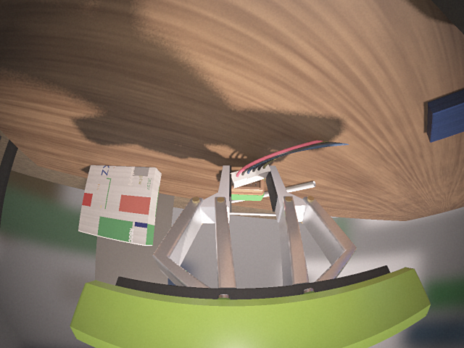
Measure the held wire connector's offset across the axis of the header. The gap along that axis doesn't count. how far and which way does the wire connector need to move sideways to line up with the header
3.1 mm left
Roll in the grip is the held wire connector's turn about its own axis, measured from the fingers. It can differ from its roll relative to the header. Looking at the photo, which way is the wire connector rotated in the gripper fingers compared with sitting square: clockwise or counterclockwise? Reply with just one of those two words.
counterclockwise
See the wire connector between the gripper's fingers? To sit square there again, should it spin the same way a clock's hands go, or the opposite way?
It should spin the same way as a clock's hands, by 18°.
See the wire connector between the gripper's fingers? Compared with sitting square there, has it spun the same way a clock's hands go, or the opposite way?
It has spun the opposite way to a clock's hands, by 18°.
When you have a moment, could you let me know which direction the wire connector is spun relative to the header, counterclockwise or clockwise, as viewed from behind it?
Counterclockwise
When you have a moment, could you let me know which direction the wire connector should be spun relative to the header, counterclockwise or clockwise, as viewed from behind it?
Clockwise
